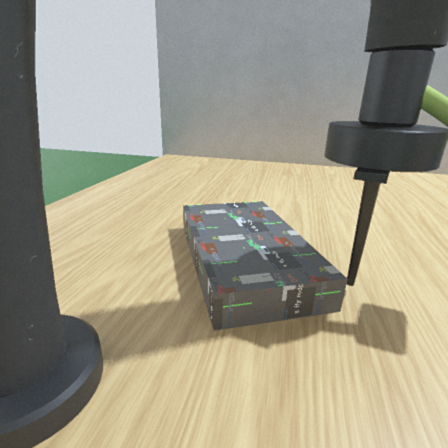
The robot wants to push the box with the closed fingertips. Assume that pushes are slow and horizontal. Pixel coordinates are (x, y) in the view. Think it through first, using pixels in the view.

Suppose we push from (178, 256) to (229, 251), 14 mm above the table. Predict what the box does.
Center of mass: (245, 247)
The line of the push goes through the center of mass.
That leaves almost no lever to turn it.
Answer: It slides along with almost no turn.
